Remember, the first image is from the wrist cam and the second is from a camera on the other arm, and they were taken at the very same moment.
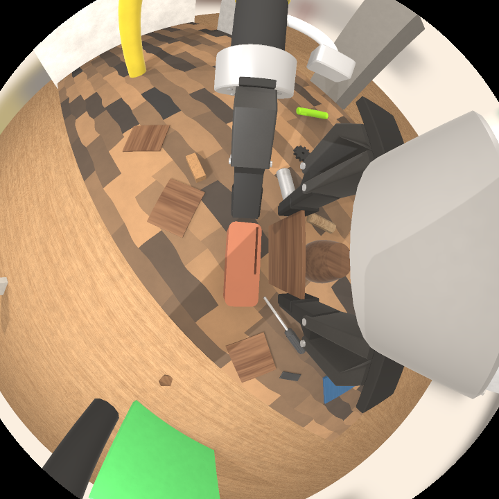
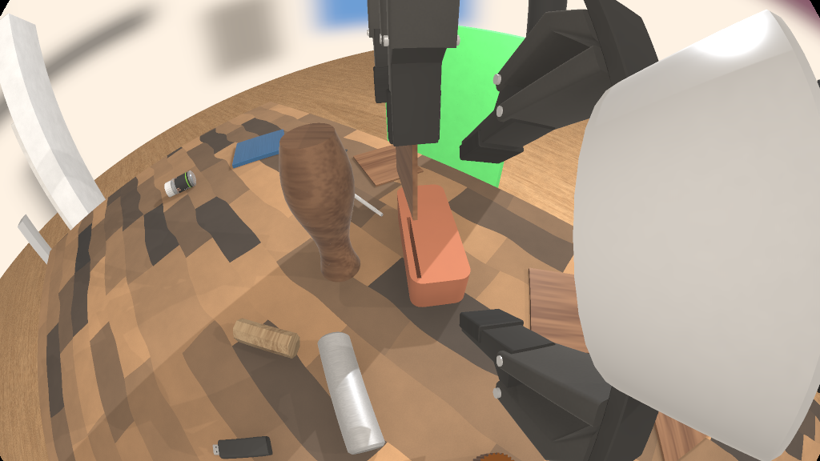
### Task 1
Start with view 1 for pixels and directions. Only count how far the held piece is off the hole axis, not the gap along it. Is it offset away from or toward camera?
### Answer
Away
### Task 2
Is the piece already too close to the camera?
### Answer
No
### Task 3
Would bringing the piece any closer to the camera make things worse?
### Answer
No
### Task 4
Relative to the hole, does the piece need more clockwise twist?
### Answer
Yes.
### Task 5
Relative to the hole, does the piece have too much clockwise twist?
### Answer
No.
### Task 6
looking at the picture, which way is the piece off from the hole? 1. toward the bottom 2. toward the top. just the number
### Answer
1
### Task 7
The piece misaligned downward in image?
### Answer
Yes
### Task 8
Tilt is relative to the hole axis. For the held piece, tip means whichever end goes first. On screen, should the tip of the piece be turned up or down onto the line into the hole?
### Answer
down
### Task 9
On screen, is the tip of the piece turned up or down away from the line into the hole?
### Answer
up
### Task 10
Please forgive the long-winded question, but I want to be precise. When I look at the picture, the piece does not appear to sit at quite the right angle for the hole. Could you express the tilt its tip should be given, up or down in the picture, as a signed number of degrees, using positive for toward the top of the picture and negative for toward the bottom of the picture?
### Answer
-3.7°
